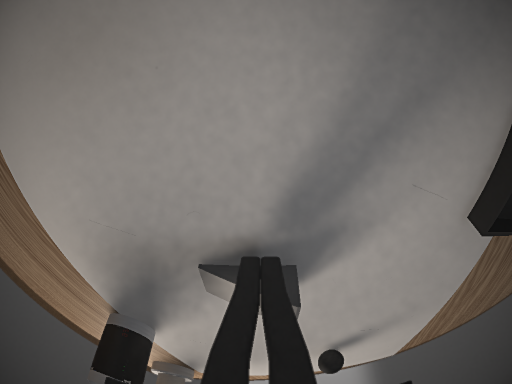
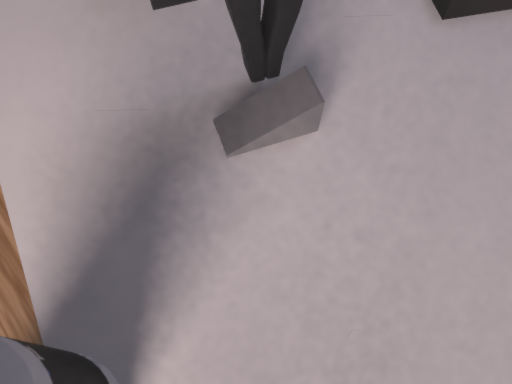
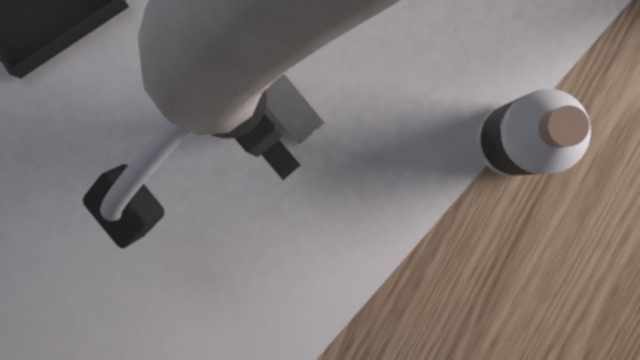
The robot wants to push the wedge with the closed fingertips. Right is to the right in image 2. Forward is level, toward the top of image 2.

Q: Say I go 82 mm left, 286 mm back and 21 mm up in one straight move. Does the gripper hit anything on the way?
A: Yes.
